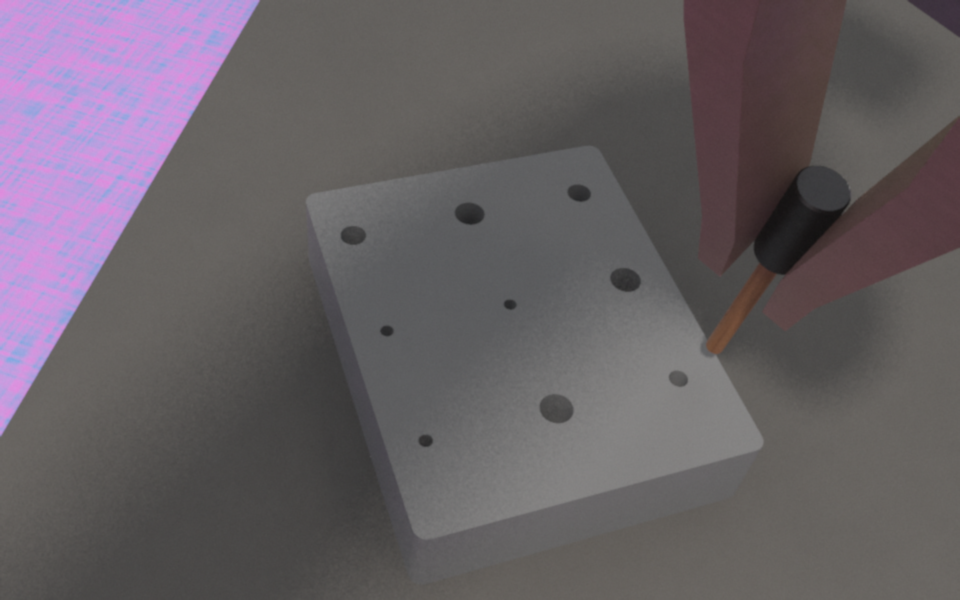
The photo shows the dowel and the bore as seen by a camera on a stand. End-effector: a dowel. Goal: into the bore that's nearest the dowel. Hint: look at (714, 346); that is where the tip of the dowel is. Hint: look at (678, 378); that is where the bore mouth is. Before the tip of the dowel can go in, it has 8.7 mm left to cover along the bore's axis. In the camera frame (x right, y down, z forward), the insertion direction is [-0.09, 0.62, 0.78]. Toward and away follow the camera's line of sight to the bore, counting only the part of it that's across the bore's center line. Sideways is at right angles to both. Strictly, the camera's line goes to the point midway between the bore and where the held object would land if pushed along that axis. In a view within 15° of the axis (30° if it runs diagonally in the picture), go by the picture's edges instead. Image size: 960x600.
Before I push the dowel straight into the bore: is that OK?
Not yet. Swing the dowel's rear end 5° left and 8° farther from the camera, pivoting on its tip. Move the dowel 4.8 mm left and 6.6 mm closer to the camera. Then slide it straight in.
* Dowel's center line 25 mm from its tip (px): (748, 296)
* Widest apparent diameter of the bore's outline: 20 px
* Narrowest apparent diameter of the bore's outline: 16 px
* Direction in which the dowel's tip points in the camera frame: [-0.11, 0.48, 0.87]
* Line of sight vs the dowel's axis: 32°
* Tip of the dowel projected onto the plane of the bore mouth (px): (704, 367)
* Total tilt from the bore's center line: 10°
